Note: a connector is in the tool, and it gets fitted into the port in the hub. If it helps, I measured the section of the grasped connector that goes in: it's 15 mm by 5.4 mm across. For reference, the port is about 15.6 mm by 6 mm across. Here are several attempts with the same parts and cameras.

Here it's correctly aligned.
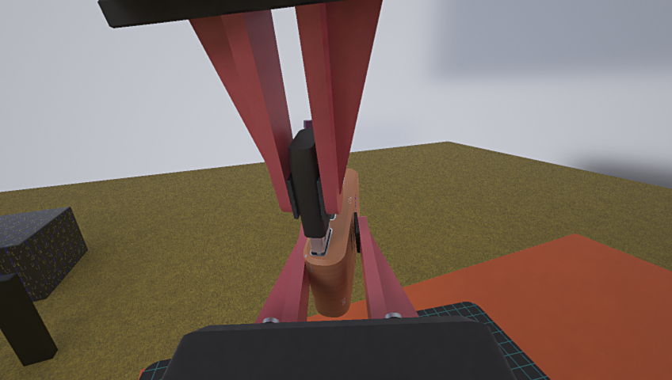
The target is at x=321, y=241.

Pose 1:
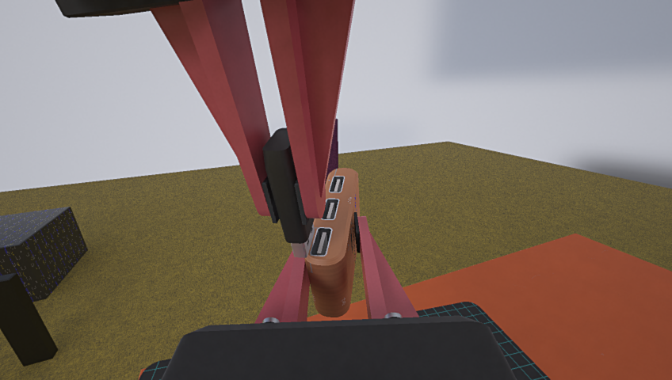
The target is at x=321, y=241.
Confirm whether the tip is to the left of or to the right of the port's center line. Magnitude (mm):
left, 6.9 mm
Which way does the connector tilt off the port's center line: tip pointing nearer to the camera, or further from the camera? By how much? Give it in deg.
further, 1.0 deg
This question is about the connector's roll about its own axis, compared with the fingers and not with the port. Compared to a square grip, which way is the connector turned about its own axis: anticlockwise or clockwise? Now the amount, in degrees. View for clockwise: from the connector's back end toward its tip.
anticlockwise, 0.8 deg
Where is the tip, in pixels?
x=304, y=243
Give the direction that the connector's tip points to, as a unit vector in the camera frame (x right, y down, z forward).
[0.10, 0.80, 0.59]
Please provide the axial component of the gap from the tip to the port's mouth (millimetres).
4.0 mm

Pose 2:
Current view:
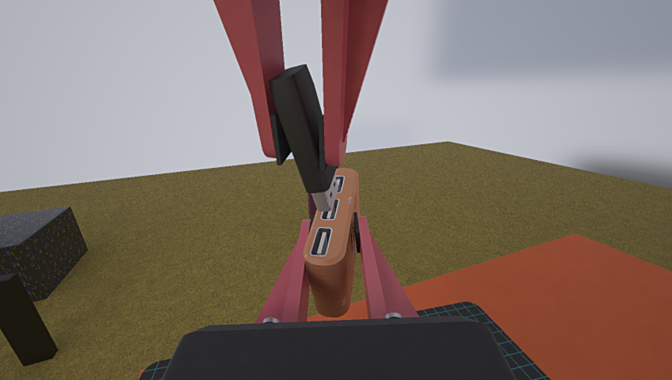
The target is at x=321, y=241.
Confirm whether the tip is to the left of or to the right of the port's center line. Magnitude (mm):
right, 5.1 mm
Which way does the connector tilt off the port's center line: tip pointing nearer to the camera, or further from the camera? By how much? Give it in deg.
nearer, 2.4 deg
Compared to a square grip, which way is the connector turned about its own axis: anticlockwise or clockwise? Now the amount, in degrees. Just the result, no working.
anticlockwise, 2.3 deg
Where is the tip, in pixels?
x=328, y=199
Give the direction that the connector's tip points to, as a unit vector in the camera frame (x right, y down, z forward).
[0.25, 0.81, 0.53]
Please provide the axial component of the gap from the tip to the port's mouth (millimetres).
21.5 mm

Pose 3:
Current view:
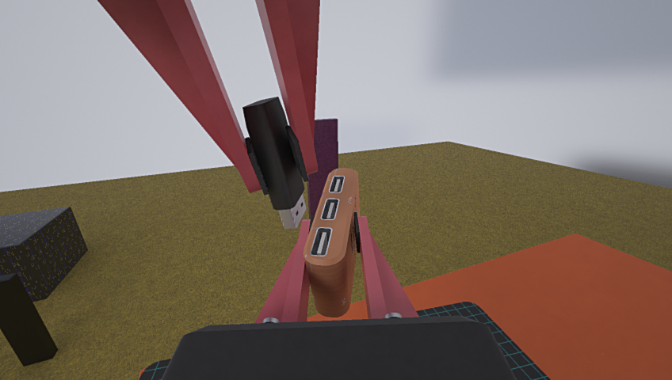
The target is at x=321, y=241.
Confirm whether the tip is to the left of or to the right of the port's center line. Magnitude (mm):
left, 8.6 mm
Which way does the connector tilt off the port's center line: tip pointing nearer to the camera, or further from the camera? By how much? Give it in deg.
nearer, 10.1 deg
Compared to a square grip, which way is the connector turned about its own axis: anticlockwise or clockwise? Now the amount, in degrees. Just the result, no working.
clockwise, 27.6 deg
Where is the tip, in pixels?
x=295, y=218
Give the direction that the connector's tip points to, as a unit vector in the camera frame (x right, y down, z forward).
[0.20, 0.88, 0.42]
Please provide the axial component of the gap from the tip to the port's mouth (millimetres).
12.3 mm
